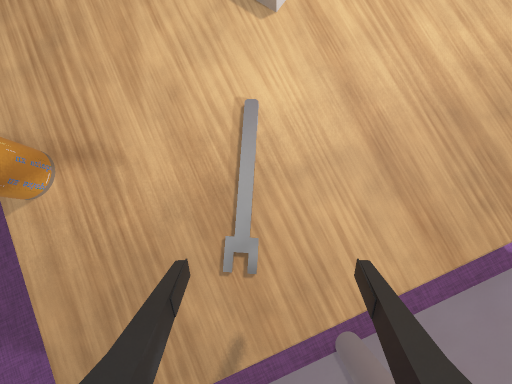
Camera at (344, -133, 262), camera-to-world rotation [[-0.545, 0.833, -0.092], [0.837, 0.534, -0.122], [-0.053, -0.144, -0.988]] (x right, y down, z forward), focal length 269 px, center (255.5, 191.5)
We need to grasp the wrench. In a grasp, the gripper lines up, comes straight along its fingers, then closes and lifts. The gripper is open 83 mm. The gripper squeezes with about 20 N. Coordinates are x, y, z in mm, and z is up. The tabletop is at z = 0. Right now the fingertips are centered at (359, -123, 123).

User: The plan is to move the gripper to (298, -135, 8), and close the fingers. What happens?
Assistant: A finger hits the wrench on the way in.

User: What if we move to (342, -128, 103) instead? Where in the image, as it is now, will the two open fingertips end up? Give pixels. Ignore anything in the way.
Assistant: (208, 233) and (351, 232)

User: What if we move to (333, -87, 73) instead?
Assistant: (275, 254) and (399, 254)

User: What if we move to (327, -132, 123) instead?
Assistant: (211, 205) and (373, 203)

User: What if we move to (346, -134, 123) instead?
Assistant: (186, 232) and (349, 231)
